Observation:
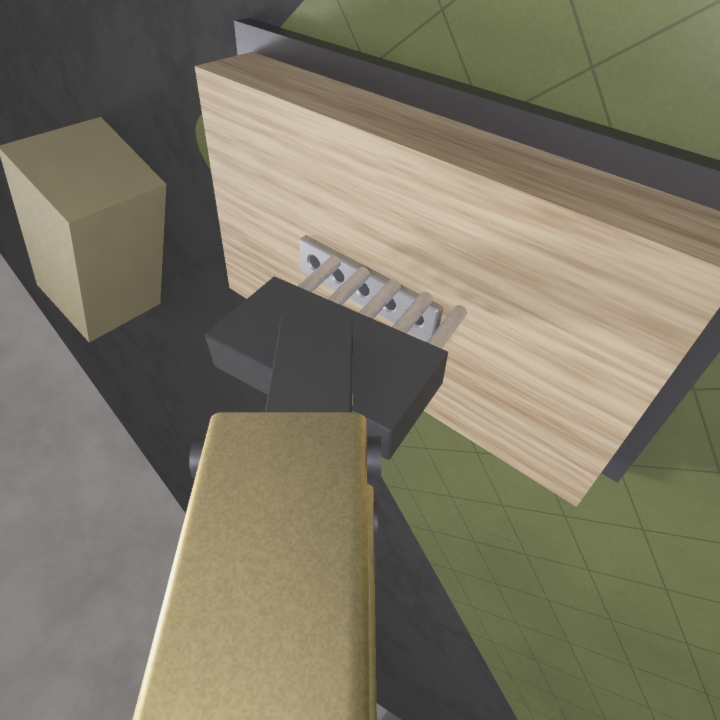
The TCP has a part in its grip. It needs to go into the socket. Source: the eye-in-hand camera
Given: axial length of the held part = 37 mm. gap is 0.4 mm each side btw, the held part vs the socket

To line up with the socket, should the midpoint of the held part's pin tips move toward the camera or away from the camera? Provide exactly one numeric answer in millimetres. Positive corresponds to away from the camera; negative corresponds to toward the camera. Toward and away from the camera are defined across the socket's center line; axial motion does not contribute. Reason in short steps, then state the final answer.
Leading end at (394, 284), socket at (362, 289)
Gap along the axis ≈ 2.2 mm
Pushed straight in, it lands at (400, 280)
Its miss has a component of 36.5 px toward the camera
Scale that way ≈ 2.84 px/mm
Offset = 36.5 / 2.84 = 12.9 mm
Answer: 12.9
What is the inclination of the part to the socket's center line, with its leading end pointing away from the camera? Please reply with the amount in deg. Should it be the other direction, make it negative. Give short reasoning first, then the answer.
Leading end at (394, 284)
10 mm back along its center line: (371, 310)
If it were straight, that would be at (366, 306)
The difference has a component of 0.6 px toward the camera
At about 2.98 px/mm, that's 0.6 / 2.98 = 0.2 mm
Its tail end leans asin(0.2 / 10) = 1° that way, so its leading end points away from the camera
Answer: 1
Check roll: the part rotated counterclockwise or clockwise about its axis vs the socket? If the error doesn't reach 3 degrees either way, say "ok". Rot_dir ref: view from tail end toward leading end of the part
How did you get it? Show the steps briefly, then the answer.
Across its leading end, its midline runs from (330, 259) to (466, 313)
Matched to the socket, that would run from (330, 257) to (466, 315)
So it's rolled about 1° counterclockwise
Answer: ok
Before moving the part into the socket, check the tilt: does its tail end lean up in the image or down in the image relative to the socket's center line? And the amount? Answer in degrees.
down, 7 degrees
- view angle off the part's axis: 47 degrees
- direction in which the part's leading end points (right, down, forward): [0.54, -0.62, 0.57]
